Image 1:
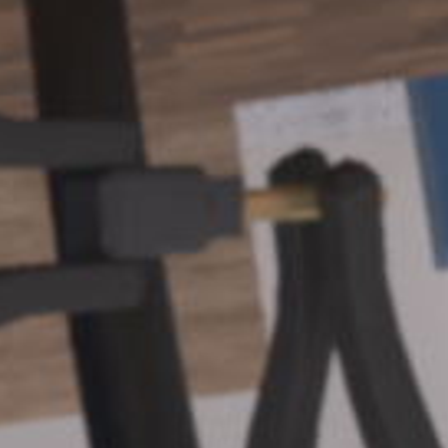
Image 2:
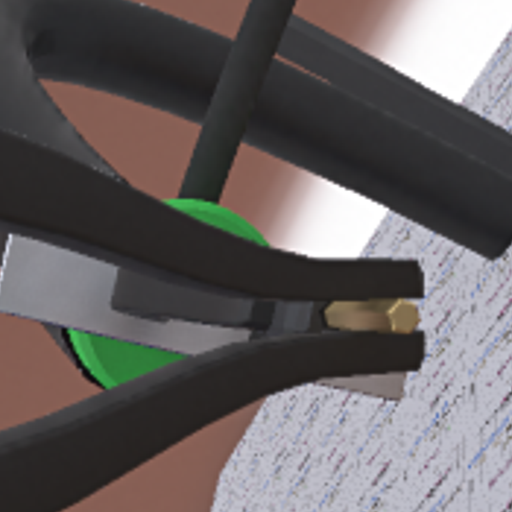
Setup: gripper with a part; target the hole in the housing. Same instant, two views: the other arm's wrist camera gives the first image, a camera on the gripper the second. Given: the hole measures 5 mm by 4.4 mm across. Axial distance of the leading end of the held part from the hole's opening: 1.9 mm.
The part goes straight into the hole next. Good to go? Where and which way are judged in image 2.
Yes. It's lined up and straight, so slide it straight in.
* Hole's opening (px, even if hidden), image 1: (225, 206)
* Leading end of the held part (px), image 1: (235, 206)
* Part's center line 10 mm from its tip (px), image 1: (287, 203)
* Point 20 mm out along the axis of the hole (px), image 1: (325, 201)
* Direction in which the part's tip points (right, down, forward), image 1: [-0.68, 0.07, -0.73]
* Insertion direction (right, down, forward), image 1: [-0.68, 0.06, -0.73]
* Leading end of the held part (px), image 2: (338, 314)
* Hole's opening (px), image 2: (334, 314)
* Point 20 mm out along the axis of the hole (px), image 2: (374, 316)
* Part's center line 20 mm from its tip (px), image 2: (379, 315)
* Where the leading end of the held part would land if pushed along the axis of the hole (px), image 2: (334, 314)
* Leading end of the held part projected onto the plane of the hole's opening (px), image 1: (225, 206)
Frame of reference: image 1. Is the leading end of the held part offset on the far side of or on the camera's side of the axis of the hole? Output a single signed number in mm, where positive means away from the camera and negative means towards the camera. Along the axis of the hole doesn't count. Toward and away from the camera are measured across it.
0.0
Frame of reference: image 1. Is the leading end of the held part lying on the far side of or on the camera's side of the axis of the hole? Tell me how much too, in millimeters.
0.0 mm
